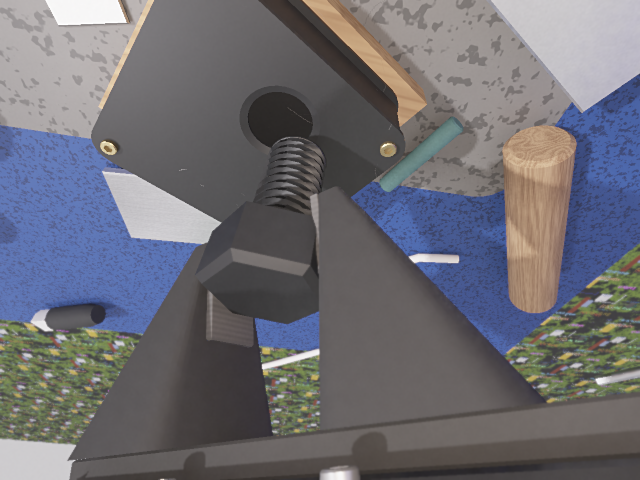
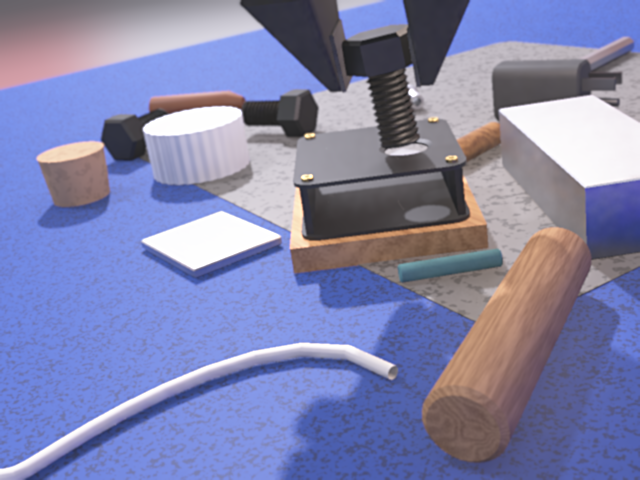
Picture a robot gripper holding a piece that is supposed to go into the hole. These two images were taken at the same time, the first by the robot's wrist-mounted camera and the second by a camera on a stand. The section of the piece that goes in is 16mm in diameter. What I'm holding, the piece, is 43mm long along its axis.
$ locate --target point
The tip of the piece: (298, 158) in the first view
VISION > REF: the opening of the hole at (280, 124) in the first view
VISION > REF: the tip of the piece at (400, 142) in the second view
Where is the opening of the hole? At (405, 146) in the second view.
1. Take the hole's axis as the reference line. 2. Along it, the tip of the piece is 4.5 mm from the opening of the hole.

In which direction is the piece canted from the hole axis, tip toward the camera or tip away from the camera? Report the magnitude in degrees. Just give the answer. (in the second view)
1° toward
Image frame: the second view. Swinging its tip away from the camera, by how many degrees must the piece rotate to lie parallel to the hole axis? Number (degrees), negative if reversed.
1
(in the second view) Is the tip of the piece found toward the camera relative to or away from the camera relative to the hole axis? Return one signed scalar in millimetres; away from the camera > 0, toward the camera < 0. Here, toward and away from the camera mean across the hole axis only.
-9
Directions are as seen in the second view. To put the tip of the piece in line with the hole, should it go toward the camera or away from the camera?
Away
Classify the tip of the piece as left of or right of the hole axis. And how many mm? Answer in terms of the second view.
2 mm left
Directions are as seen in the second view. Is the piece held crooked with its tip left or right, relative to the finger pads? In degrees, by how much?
6° right
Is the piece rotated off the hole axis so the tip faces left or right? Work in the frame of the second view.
Right
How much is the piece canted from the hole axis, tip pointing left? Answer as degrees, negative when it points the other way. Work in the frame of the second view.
-6
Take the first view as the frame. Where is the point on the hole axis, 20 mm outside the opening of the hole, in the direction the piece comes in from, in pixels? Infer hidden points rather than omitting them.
(269, 172)
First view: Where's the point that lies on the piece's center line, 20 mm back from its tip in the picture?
(284, 213)
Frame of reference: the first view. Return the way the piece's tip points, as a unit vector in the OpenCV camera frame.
[0.13, -0.79, 0.61]
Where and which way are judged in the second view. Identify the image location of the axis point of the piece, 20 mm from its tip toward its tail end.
(389, 91)
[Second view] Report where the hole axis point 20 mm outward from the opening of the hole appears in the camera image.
(400, 97)
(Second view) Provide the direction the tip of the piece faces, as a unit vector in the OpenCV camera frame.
[0.24, 0.91, 0.35]
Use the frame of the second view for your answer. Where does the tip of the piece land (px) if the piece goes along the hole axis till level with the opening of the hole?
(401, 153)
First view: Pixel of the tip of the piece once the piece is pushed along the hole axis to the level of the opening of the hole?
(299, 148)
